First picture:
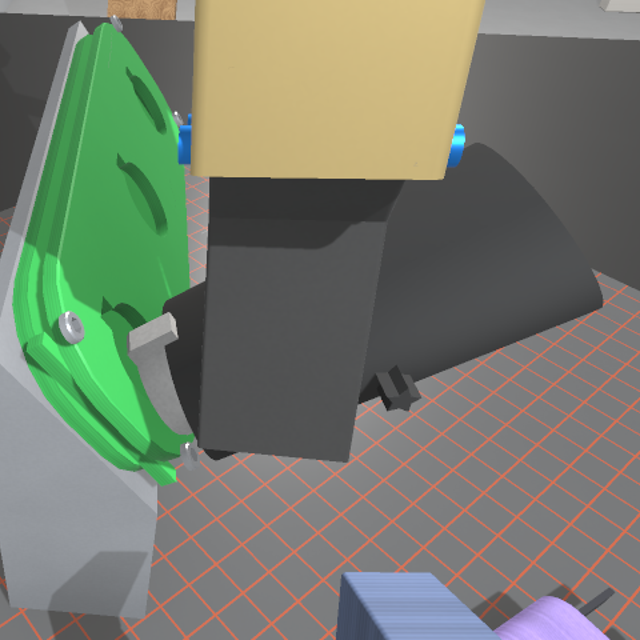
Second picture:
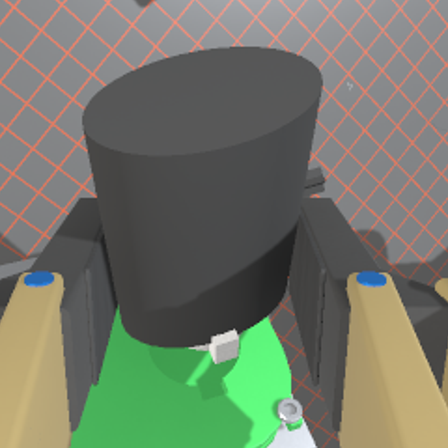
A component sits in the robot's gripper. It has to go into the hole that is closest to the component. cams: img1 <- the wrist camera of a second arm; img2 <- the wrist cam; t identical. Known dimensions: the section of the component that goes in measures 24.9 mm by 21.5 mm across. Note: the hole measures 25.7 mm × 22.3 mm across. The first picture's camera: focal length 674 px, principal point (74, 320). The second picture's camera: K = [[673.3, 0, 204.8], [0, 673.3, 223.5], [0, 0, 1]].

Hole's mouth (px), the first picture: (141, 352)
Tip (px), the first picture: (162, 387)
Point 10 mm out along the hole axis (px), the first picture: (184, 334)
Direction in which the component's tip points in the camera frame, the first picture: [-0.82, 0.43, 0.37]
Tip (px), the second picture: (205, 313)
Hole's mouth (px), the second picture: (194, 342)
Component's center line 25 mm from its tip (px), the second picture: (205, 254)
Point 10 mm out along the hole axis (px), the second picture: (197, 320)
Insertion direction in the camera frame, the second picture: [-0.09, 0.63, 0.77]
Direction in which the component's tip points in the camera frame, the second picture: [0.00, 0.61, 0.79]
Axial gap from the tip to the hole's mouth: 1.1 mm
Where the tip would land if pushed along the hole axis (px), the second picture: (205, 315)
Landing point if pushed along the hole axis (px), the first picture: (157, 389)

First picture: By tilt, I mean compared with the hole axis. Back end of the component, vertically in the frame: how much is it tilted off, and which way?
3°, up

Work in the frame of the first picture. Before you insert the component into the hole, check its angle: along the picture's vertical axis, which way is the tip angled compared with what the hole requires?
Down

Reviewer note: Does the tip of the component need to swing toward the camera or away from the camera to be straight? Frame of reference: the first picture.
The tip needs to swing 4° away from the camera.

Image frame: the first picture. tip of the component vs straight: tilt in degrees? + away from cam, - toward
-4°

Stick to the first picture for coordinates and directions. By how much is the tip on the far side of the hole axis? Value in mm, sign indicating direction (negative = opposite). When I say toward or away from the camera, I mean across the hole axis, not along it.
+0.4
